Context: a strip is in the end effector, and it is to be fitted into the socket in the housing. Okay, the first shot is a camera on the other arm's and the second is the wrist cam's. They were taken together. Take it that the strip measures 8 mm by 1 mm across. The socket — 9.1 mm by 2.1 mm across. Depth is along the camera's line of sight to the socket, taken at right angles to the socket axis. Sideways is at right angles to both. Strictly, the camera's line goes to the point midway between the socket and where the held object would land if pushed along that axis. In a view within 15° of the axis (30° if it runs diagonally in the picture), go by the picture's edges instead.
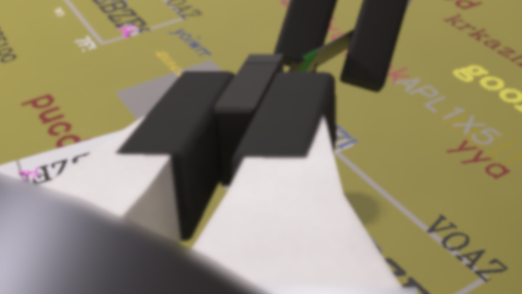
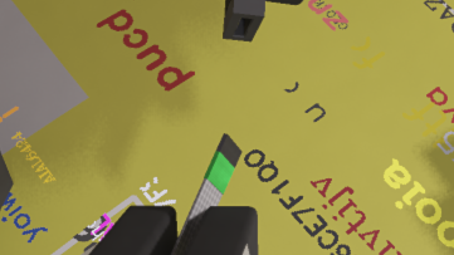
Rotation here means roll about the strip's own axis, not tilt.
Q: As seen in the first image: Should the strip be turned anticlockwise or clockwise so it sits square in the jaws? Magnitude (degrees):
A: 16° anticlockwise
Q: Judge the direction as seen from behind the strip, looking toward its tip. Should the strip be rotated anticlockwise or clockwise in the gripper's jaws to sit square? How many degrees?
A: 16° clockwise
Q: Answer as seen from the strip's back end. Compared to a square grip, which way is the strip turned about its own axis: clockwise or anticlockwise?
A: anticlockwise
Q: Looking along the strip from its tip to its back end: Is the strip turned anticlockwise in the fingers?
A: no
